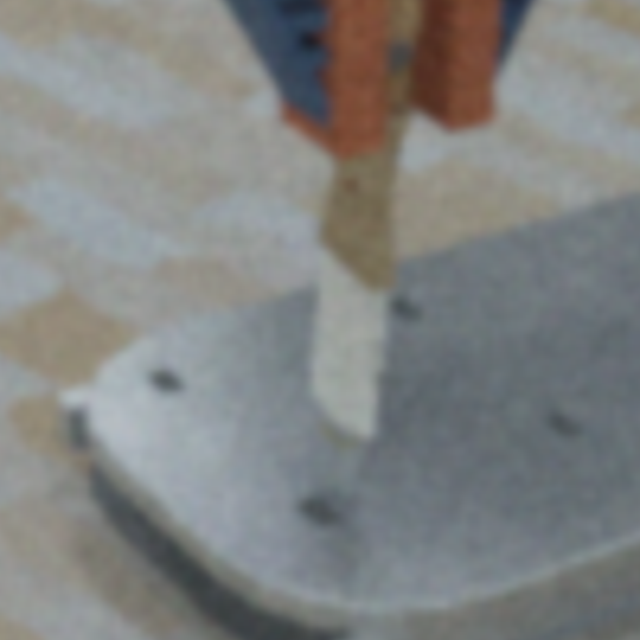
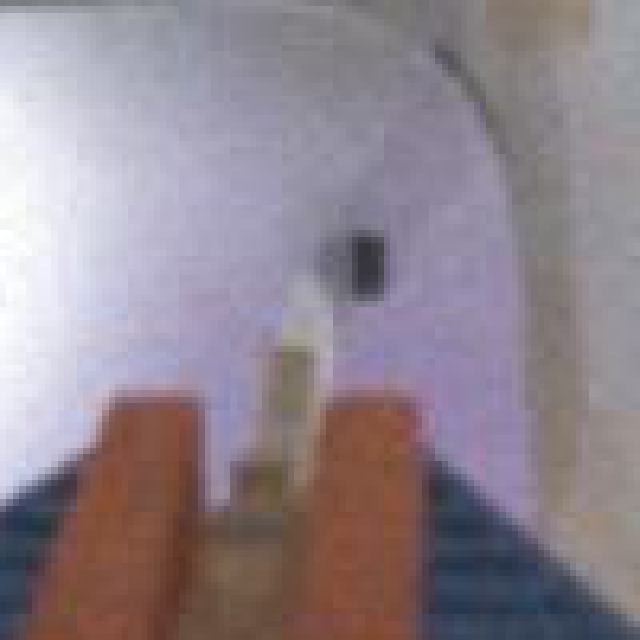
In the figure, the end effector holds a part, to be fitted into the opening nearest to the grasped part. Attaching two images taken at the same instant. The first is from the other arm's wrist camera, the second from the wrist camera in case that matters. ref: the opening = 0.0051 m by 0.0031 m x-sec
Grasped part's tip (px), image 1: (335, 484)
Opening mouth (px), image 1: (317, 511)
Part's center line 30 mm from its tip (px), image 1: (357, 239)
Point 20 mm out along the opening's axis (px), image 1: (320, 341)
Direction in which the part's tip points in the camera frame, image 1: [-0.14, 0.73, 0.66]
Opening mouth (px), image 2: (367, 266)
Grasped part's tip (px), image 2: (318, 306)
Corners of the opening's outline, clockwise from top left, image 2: (347, 234), (385, 233), (388, 299), (350, 300)
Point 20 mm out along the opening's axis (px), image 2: (357, 378)
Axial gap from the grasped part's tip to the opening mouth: 0 mm
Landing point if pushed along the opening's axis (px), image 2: (318, 304)
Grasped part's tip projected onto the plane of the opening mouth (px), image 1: (335, 487)
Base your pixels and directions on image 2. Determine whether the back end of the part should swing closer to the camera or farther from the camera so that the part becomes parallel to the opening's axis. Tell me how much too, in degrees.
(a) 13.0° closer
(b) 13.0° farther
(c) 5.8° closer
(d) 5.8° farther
d
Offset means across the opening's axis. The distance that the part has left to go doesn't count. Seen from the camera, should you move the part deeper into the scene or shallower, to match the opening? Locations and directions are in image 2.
Shallower
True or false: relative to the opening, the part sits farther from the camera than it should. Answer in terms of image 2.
True
